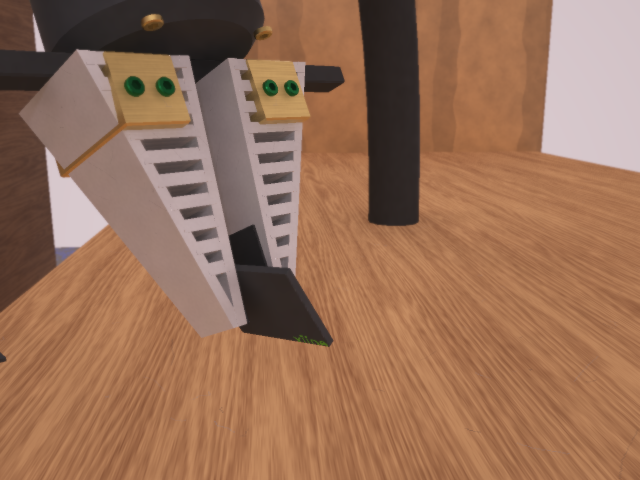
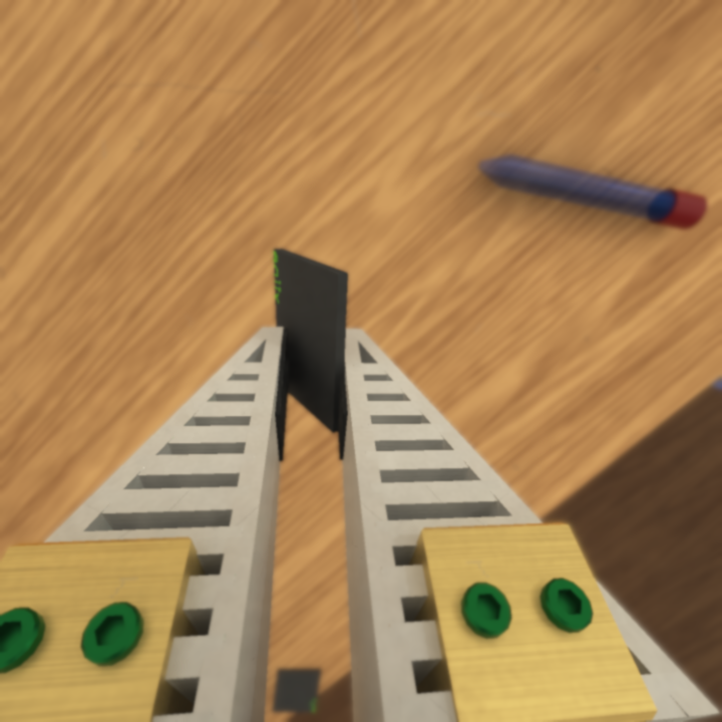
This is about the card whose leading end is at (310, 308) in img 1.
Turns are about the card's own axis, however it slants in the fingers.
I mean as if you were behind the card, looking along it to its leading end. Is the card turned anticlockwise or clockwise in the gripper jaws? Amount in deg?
clockwise, 31°

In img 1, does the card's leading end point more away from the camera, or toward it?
toward

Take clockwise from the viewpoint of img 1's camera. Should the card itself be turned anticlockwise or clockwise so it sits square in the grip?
clockwise
